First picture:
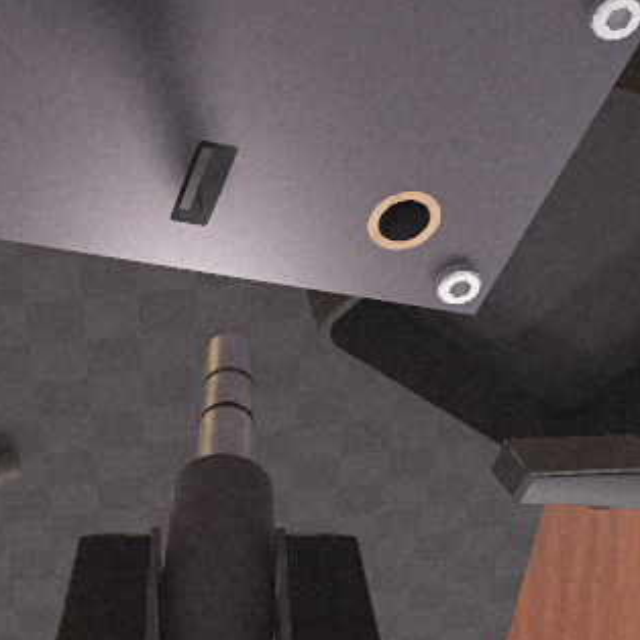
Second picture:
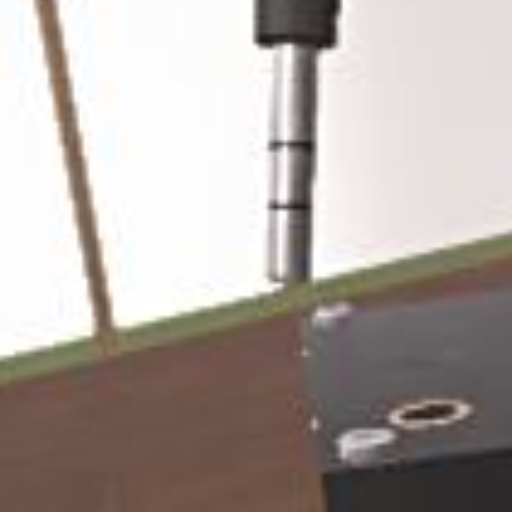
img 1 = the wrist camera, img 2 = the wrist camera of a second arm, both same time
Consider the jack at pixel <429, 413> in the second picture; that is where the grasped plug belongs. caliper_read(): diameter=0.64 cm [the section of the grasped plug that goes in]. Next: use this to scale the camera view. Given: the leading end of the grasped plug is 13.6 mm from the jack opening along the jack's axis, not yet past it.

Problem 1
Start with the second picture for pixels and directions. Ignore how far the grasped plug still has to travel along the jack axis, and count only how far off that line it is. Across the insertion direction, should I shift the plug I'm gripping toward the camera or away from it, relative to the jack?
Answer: I should shift it toward the camera.
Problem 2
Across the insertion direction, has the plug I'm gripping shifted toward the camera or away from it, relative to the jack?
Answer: It has shifted away from the camera.
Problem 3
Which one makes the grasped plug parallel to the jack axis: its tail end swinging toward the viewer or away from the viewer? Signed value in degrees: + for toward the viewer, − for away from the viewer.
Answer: 15
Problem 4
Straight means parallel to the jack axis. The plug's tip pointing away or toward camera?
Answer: toward
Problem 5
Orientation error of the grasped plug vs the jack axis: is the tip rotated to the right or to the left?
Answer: left
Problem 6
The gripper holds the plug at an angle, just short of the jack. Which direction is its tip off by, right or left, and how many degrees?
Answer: Left, 9 degrees
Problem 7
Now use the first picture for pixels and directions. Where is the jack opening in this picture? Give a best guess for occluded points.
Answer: [404, 220]
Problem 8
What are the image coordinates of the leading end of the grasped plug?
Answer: [231, 351]
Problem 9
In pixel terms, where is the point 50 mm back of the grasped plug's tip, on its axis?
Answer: [216, 625]
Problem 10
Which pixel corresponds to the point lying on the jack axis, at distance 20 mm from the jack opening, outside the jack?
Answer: [444, 326]
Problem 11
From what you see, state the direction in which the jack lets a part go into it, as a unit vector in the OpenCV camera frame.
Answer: [-0.15, -0.70, 0.70]
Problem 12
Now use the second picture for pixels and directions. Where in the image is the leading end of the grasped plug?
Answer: [287, 284]
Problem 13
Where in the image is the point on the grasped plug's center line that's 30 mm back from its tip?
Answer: [295, 43]
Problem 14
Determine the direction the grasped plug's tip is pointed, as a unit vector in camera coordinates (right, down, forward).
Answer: [-0.03, 0.99, 0.10]
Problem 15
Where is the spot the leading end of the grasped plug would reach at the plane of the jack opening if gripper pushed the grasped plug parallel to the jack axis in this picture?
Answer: [301, 387]
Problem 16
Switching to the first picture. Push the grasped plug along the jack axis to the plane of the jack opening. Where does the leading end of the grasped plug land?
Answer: [215, 278]
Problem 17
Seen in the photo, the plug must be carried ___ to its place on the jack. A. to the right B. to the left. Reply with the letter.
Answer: A
